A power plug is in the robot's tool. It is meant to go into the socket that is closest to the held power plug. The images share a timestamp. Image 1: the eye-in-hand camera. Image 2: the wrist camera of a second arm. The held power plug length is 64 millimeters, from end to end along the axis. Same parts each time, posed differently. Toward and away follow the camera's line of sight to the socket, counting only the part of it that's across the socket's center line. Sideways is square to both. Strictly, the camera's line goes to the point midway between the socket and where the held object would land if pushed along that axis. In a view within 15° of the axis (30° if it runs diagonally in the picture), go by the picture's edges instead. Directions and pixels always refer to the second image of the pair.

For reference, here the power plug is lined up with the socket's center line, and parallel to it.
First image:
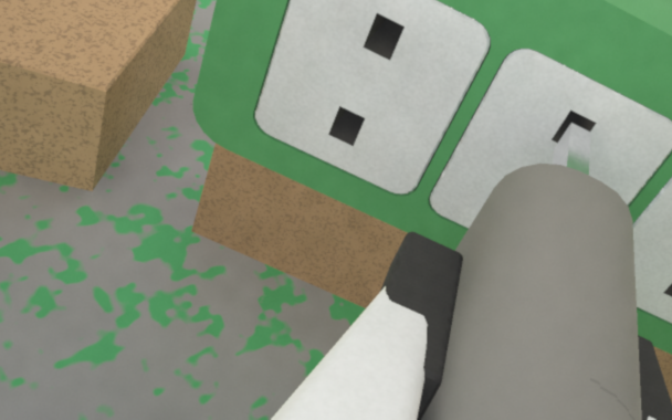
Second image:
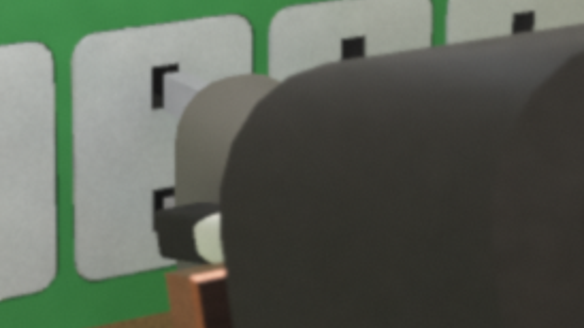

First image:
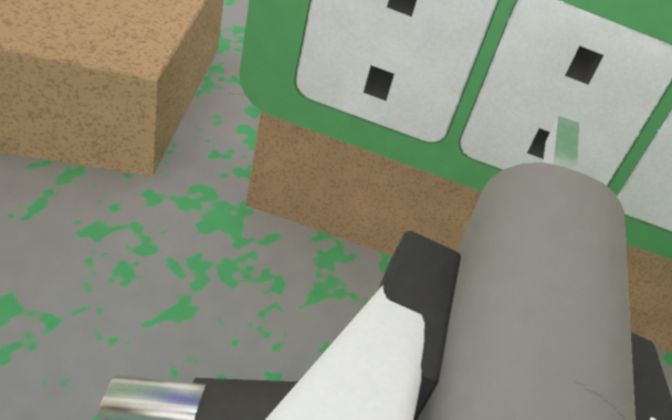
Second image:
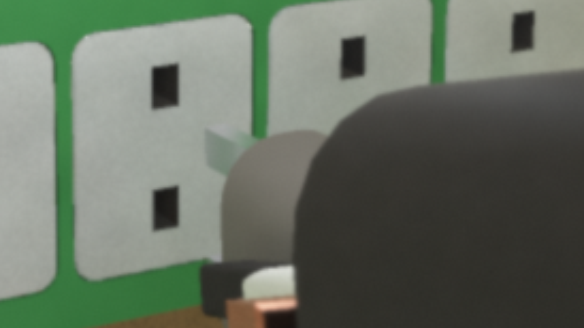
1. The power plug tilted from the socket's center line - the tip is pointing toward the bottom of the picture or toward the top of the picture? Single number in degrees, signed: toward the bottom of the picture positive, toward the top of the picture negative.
0
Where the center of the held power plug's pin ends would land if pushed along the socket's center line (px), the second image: [157, 172]
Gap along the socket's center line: 18.6 mm

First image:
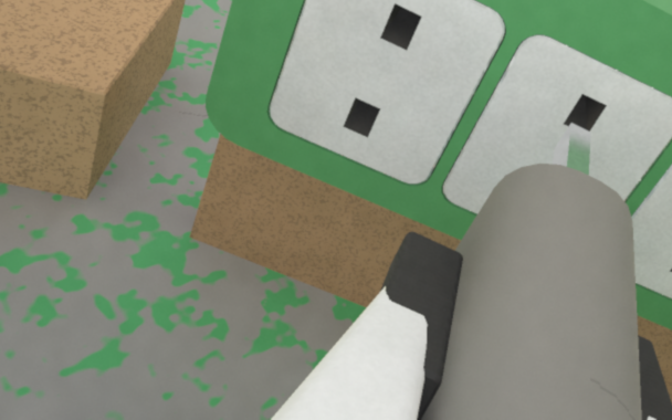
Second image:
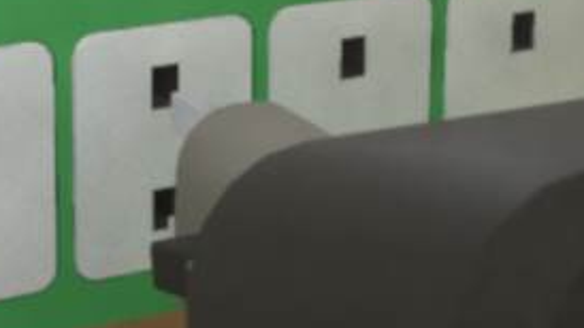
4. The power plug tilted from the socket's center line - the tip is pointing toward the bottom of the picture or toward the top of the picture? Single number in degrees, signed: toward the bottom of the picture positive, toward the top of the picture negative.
-4
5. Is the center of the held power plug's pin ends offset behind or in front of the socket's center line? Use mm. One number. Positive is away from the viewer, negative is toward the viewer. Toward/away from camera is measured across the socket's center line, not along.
-0.8
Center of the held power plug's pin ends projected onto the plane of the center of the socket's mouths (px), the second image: [155, 157]
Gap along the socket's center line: 7.7 mm
